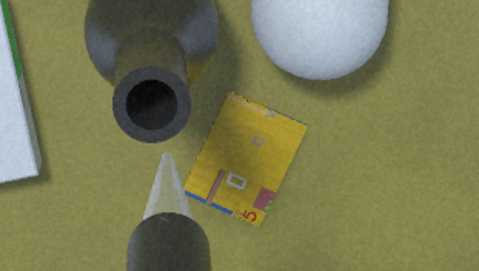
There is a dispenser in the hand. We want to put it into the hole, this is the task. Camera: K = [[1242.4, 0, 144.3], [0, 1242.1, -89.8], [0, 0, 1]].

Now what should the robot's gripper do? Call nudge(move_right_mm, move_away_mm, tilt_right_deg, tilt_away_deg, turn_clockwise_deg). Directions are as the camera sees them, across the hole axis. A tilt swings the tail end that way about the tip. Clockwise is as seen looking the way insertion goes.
nudge(-2.6, -1.7, 1, -4, 0)
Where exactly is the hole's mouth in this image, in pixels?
(151, 104)
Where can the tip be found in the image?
(167, 157)
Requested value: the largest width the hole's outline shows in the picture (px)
52 px
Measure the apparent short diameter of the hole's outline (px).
50 px
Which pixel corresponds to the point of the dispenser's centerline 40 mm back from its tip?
(168, 264)
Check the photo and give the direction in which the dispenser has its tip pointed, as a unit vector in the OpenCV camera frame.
[0.01, -0.18, 0.98]
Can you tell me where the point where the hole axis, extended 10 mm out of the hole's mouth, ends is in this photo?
(151, 119)
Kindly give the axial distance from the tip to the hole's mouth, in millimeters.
27.5 mm
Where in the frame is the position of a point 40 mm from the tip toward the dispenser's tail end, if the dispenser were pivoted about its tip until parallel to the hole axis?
(171, 247)
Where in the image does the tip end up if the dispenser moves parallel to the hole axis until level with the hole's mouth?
(165, 112)
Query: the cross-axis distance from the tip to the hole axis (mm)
3.1 mm
